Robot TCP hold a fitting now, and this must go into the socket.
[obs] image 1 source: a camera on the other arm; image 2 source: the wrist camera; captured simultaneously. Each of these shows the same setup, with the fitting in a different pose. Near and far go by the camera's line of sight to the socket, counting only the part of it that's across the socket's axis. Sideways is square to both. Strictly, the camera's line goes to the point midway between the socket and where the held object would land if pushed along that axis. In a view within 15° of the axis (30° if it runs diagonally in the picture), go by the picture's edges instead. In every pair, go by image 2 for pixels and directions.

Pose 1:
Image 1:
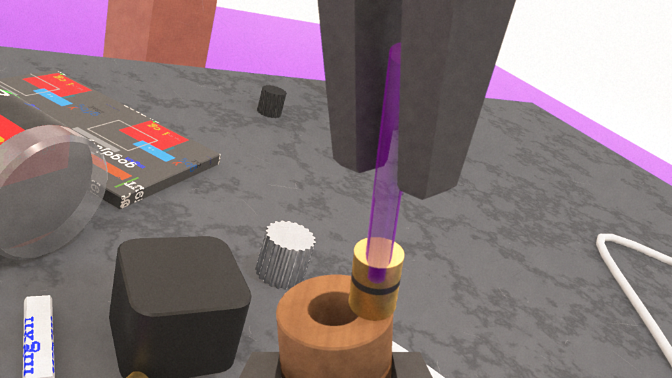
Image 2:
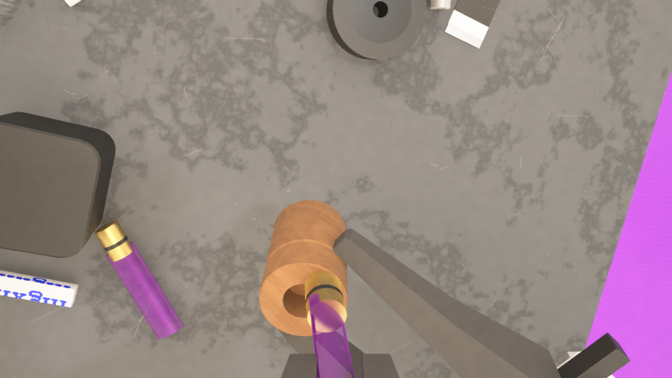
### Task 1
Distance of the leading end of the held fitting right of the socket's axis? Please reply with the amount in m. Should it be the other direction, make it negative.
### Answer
+0.005

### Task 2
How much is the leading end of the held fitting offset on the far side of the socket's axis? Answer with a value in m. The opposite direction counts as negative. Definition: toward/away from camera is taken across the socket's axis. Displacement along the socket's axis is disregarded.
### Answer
-0.006

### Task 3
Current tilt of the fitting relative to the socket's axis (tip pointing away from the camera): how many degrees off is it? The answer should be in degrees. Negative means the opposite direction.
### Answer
+1
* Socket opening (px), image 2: [303, 301]
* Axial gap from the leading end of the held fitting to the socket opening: 0.001 m

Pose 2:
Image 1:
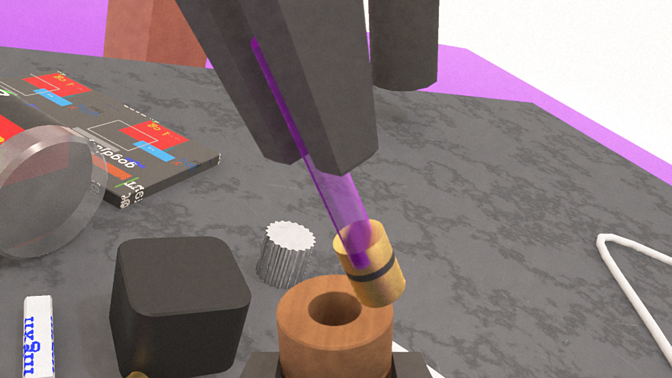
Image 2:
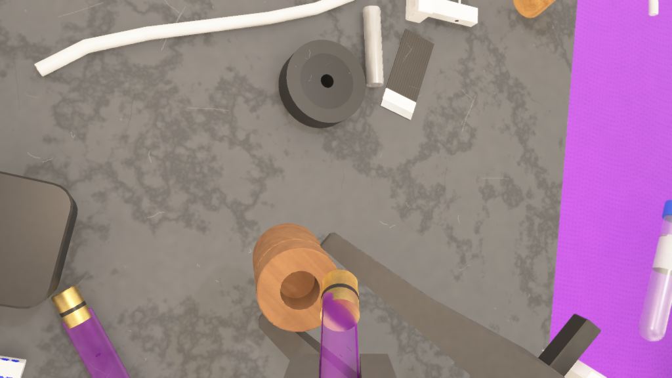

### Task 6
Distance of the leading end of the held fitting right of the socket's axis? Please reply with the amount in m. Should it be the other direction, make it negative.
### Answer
+0.011

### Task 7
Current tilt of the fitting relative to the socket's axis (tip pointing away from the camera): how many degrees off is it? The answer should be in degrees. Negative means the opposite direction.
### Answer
-12
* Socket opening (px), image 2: [300, 290]
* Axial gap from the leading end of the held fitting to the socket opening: 0.008 m

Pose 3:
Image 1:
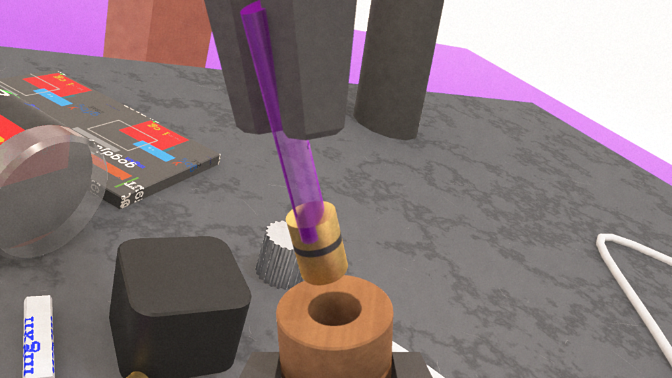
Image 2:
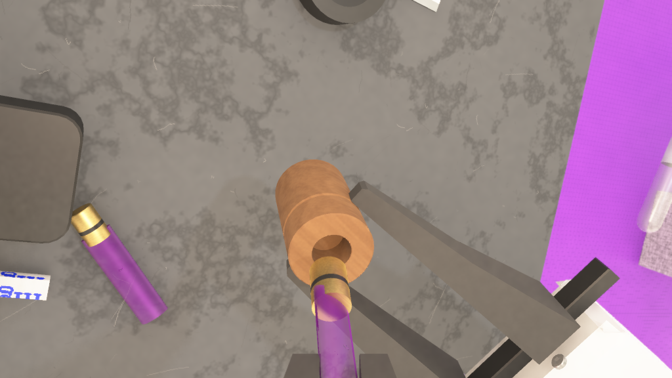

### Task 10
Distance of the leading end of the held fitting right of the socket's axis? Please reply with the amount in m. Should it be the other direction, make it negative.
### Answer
-0.003

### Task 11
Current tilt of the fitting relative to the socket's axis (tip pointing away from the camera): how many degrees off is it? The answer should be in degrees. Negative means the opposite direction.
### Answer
-6
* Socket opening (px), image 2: [331, 252]
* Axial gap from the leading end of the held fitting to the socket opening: 0.008 m

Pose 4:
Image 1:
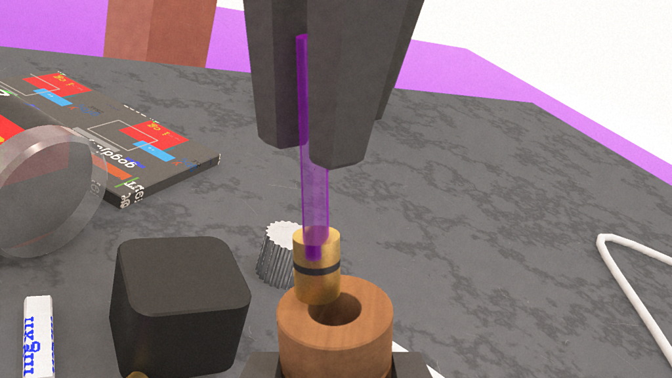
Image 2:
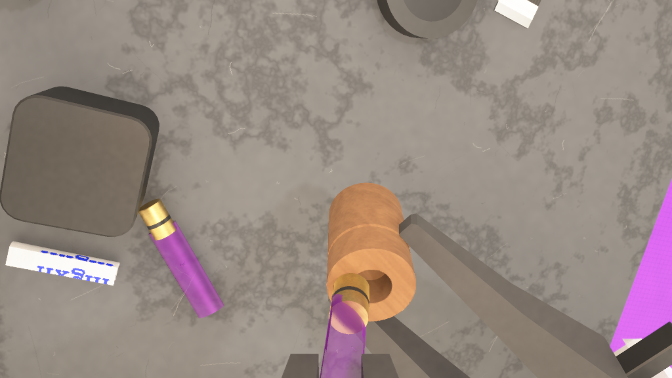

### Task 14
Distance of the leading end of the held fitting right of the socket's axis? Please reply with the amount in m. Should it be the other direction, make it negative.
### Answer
-0.005

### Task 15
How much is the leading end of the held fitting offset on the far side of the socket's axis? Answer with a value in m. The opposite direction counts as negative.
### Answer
-0.001

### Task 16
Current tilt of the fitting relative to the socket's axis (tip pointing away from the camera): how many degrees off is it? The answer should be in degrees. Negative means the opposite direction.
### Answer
+5
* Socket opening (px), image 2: [371, 287]
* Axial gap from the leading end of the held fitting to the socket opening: 0.001 m
